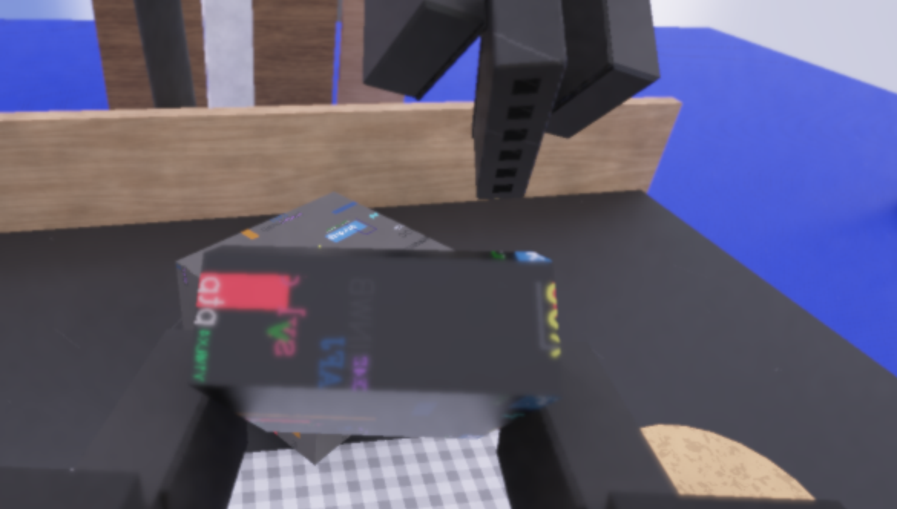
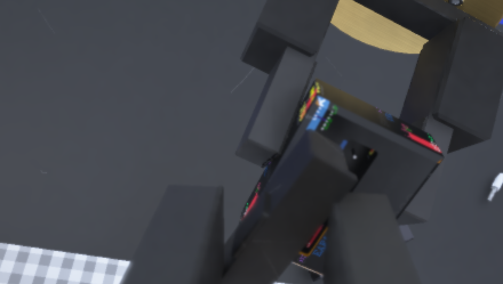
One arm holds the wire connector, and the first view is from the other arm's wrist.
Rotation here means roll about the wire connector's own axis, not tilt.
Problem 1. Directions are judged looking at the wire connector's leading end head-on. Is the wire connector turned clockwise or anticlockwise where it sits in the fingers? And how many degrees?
30° anticlockwise

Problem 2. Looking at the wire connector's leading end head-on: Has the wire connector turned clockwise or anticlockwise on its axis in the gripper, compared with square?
Anticlockwise

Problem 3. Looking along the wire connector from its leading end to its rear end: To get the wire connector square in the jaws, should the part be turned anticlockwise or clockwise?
Clockwise

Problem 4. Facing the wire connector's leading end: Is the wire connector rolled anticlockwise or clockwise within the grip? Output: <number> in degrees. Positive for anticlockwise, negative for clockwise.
30
